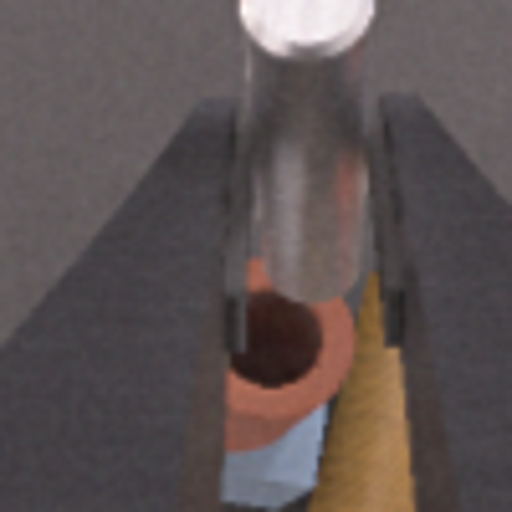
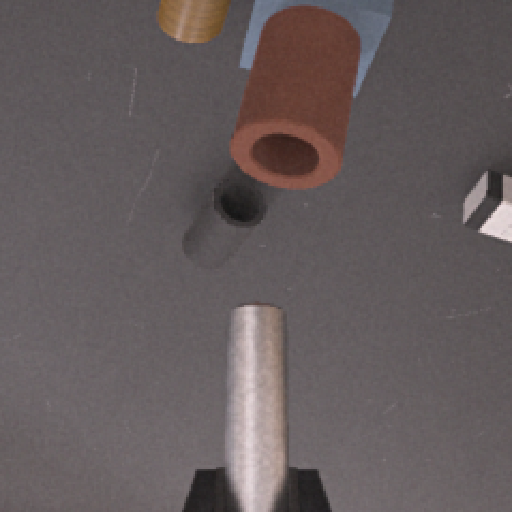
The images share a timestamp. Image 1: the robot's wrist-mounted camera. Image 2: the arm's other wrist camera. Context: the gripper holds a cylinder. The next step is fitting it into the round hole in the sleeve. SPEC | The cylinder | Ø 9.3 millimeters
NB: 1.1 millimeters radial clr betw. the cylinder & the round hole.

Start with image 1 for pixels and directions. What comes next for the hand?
Tilt the cylinder's rear end 11° right and 6° down in the image, pivoting on its tip. Shift the cylinder 2.1 mm down in the image. Then push it straight in.
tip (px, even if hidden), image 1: [312, 261]
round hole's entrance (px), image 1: [271, 337]
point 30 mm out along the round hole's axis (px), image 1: [322, 279]
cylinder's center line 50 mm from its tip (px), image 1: [307, 31]
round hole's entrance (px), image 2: [285, 157]
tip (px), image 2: [257, 310]
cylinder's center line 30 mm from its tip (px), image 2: [257, 507]
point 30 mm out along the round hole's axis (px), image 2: [251, 312]
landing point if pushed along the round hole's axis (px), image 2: [288, 165]
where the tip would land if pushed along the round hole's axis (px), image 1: [265, 319]
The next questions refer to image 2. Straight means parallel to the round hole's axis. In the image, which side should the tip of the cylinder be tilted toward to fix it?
Right
